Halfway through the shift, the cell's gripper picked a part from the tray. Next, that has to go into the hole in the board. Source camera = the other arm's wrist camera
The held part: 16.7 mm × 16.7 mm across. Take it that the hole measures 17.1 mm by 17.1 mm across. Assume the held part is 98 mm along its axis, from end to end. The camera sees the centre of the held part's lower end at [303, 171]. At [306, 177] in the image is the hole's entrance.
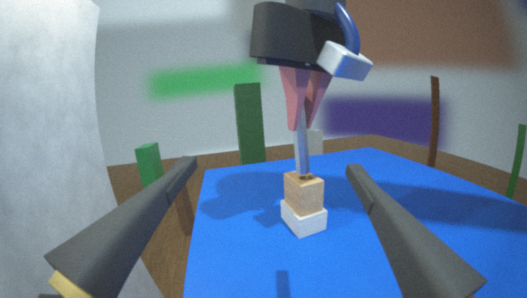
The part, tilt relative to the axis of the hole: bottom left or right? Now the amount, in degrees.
3.1° right
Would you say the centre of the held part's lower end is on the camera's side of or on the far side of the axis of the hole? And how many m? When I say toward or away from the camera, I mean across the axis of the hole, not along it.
Can't tell exactly from this view: probably between 0.0080 m to the camera's side and 0.0070 m to the far side. A closer look or another angle would help.
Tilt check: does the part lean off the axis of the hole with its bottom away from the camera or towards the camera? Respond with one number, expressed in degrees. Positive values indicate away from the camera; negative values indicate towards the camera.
2.9
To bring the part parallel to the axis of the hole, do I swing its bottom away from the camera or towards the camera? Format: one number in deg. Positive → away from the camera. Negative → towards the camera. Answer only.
-2.9
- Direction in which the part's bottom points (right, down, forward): [0.14, 0.95, 0.26]
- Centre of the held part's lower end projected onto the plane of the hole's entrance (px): [303, 178]
